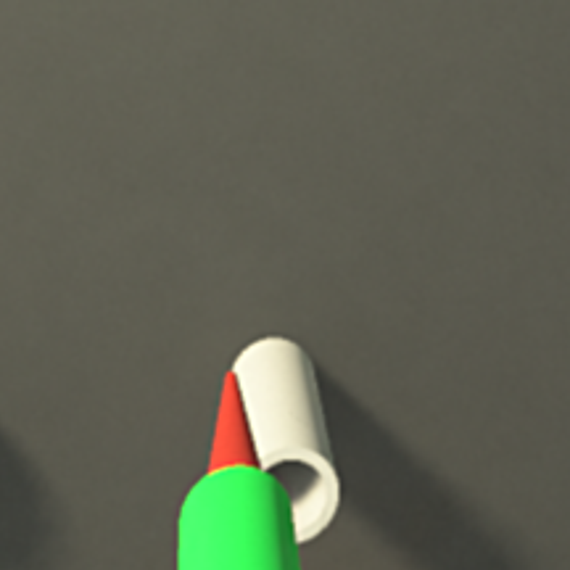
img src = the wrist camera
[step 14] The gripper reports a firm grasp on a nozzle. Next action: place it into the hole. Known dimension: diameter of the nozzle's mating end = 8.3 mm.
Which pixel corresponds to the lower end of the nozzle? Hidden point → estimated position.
(232, 377)
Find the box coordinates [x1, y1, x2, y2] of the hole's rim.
[252, 458, 326, 531]
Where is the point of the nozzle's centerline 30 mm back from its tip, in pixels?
(237, 513)
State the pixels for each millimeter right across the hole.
6.1
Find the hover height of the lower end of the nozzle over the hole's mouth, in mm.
25.2 mm
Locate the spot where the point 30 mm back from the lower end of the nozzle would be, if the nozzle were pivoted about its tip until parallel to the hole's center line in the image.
(244, 526)
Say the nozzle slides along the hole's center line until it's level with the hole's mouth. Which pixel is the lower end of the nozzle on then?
(225, 289)
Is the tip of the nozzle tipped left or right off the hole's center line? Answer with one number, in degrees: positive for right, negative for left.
+1
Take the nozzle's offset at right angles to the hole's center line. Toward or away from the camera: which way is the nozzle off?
Toward the camera
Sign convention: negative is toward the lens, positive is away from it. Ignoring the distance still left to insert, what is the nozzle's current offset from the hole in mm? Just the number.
-35.8
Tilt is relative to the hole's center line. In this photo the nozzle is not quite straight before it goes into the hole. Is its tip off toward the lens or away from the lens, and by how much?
Away from the lens, 3°
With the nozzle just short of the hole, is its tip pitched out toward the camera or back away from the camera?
Back away from the camera
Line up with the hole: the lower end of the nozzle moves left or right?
right
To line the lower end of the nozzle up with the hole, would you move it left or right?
right
